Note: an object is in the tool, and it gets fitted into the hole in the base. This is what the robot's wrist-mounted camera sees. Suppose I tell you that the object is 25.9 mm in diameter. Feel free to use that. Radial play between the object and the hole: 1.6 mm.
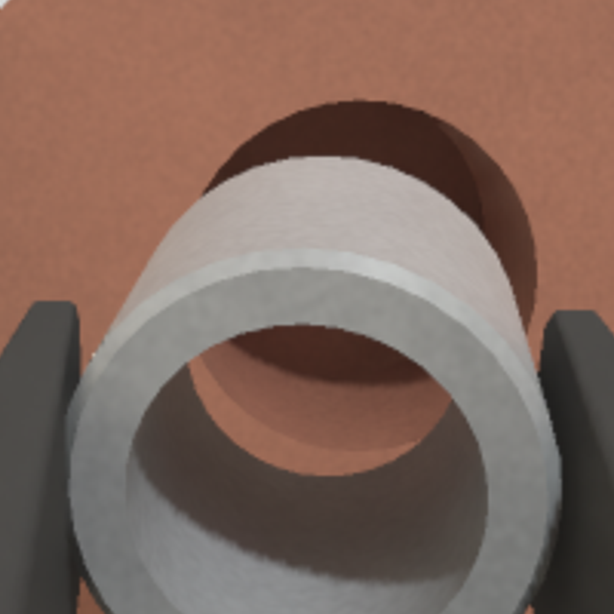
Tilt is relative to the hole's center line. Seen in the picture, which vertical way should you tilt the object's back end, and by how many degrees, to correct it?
Up, 5.5°
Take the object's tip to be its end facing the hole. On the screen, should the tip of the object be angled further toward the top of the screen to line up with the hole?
No
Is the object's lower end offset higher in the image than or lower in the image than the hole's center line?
lower
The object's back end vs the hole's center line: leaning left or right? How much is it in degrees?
5.7 deg left
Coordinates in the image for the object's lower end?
[323, 346]
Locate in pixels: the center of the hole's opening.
[358, 278]
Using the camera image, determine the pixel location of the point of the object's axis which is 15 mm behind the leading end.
[313, 425]
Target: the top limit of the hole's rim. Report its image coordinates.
[361, 100]
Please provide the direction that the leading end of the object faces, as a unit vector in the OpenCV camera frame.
[0.12, -0.22, 0.97]
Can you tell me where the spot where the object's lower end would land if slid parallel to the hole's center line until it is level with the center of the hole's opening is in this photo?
[305, 285]
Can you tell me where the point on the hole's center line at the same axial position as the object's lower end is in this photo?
[388, 337]
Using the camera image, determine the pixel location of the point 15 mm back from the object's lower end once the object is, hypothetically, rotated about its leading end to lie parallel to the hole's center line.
[340, 401]
